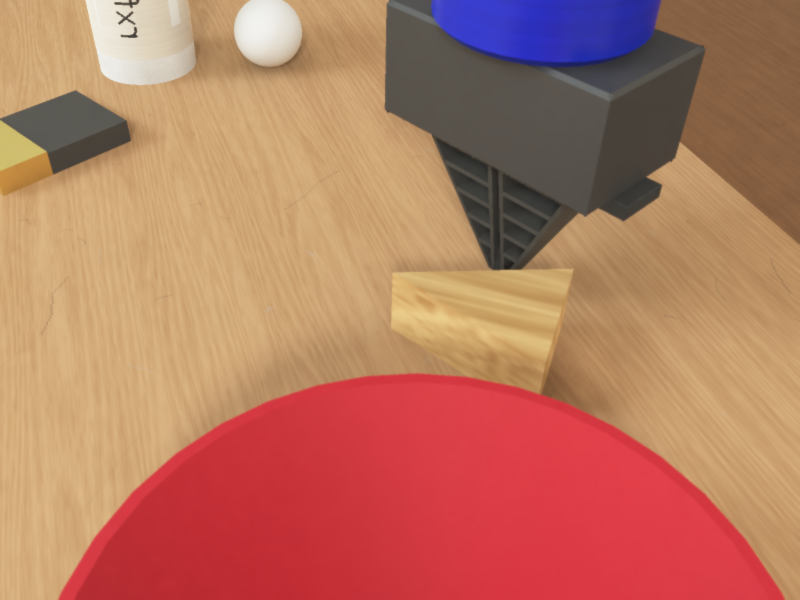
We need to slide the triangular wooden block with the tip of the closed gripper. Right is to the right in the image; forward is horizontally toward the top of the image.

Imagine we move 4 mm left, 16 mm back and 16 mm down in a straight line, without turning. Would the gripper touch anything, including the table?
Yes.
